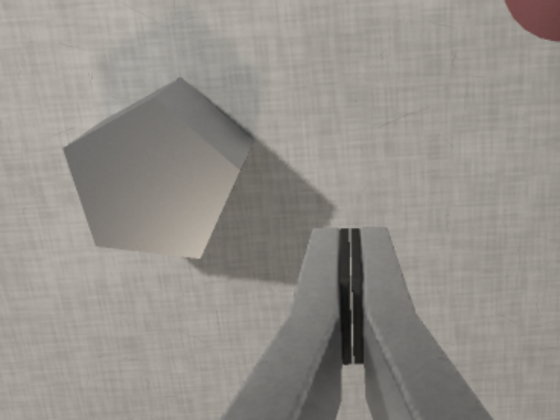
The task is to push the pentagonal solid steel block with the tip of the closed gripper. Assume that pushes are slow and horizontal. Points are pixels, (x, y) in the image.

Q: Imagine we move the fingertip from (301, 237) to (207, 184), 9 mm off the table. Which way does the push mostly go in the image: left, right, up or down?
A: left

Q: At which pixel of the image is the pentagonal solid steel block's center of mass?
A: (164, 169)

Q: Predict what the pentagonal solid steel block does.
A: It slides along with almost no turn.
